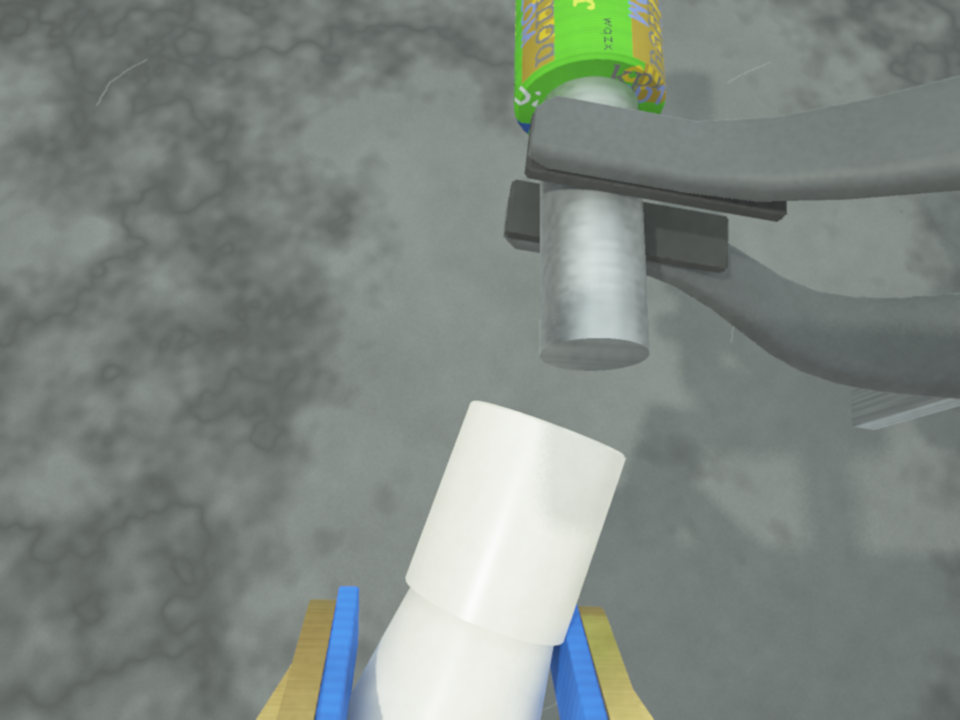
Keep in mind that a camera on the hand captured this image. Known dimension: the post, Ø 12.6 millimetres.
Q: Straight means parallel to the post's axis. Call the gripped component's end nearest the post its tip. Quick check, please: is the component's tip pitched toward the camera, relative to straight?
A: Yes

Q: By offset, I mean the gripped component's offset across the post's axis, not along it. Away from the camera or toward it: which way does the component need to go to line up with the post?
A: toward

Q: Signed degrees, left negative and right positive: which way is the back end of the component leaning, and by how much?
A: -20°

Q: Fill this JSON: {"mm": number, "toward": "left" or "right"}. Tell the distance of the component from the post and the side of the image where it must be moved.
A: {"mm": 5.6, "toward": "right"}
